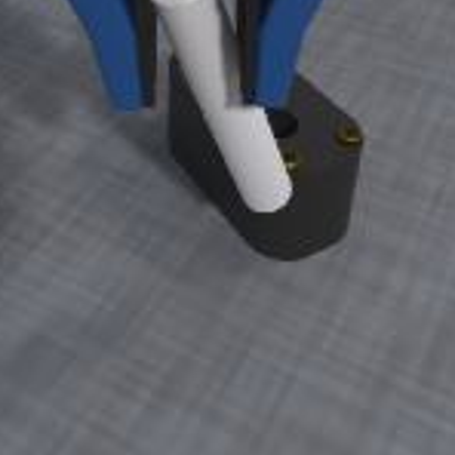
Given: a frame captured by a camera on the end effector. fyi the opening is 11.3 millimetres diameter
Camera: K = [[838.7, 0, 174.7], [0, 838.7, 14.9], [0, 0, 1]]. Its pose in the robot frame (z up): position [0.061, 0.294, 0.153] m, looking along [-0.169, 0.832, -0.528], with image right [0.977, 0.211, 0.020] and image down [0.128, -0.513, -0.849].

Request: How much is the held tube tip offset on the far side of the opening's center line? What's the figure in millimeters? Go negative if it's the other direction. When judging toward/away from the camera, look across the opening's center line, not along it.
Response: -27.1
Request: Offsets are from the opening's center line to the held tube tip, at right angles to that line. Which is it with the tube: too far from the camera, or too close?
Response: Too close to the camera, 27.1 mm.
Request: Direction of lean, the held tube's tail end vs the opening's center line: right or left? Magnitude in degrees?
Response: left, 14.7 deg
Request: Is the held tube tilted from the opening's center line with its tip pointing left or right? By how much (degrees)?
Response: right, 14.7 deg
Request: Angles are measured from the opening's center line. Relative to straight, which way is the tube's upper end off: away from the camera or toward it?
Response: Its upper end is off toward the camera.
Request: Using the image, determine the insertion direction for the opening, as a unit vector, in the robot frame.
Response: [0.00, 0.00, -1.00]
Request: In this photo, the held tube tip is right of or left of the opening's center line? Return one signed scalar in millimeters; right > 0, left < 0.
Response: -0.3
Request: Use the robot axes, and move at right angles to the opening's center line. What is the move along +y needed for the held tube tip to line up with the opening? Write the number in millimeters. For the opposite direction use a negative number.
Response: +27.1
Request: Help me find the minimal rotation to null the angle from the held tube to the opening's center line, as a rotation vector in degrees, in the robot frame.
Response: [-19, 14, 0]
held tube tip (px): (266, 189)
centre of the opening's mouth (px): (274, 122)
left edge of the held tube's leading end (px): (242, 189)
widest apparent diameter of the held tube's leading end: 50 px
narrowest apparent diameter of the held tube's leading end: 44 px
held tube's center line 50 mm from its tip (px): (203, 40)
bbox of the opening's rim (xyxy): [250, 108, 298, 138]
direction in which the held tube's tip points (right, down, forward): [0.28, 0.64, 0.71]
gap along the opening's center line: 4.0 mm
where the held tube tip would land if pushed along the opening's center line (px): (265, 203)
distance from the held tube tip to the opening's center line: 27.1 mm
